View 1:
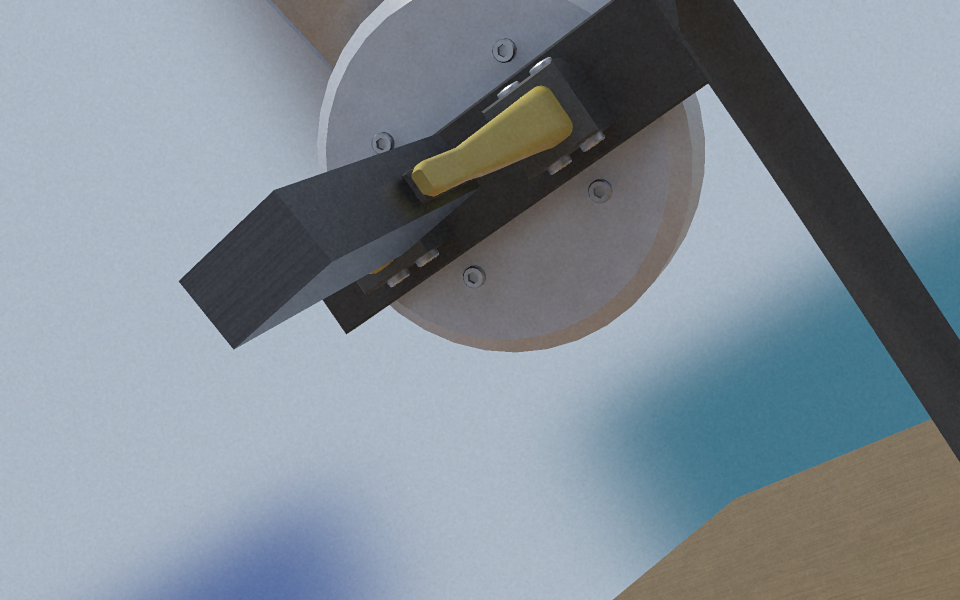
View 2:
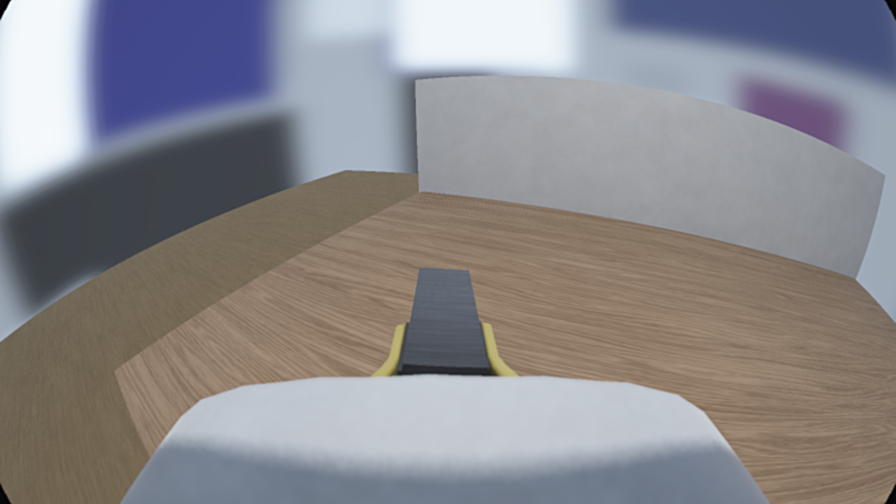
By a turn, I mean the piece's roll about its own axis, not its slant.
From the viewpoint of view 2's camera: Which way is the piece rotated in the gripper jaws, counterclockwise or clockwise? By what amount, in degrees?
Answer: Clockwise, 5.0 degrees
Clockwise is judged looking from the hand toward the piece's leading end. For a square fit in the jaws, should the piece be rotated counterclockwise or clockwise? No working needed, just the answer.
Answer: Counterclockwise
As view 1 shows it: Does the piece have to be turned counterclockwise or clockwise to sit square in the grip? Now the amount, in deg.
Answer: Clockwise, 5.0 degrees
